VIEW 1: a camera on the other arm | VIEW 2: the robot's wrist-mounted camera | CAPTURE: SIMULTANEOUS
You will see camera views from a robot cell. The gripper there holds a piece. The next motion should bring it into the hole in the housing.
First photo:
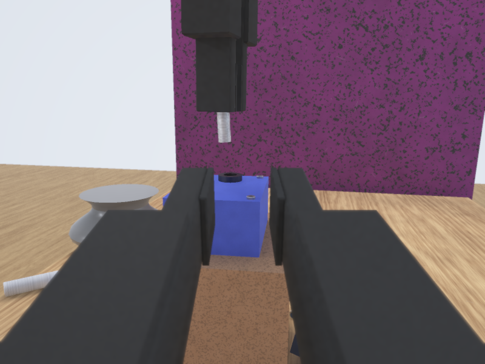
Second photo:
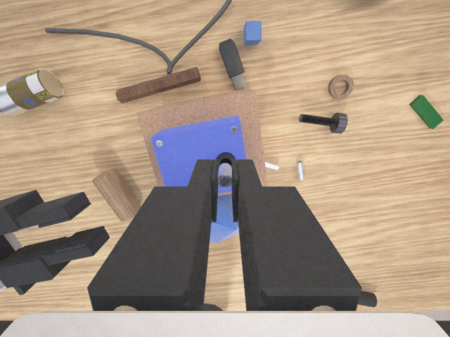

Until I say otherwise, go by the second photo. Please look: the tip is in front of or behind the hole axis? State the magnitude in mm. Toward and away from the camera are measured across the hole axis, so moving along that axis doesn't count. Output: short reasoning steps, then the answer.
The second photo: tip at (225, 169), hole at (225, 163)
The first photo: tip at (224, 141), hole at (230, 174)
Let g be the gap along the axis, d the offset away from the second photo's camera, and s the offset to the right in the second photo
s ≈ -0.4 mm
In the second photo it looks 3.5 mm out along the axis: 0.31 g + 0.95 d = 3.5
In the first photo it looks 21.6 mm out along the axis: 0.98 g - 0.07 d + 0.19 s = 21.6
Solving: g = 21.9 mm, d = -3.5 mm
Answer: 3.5 mm in front
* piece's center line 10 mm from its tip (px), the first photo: (223, 126)
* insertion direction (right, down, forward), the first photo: [-0.01, 0.98, 0.22]
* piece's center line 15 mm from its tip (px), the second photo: (225, 176)
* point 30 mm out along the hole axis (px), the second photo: (226, 178)
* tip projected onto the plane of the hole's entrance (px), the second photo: (225, 159)
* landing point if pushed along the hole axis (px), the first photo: (225, 174)
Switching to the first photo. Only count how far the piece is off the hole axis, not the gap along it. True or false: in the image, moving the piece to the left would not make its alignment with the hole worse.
False
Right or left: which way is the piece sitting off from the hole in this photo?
left
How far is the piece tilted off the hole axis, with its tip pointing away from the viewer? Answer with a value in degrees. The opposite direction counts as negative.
0
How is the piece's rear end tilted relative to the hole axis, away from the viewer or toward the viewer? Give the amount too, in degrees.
0 deg
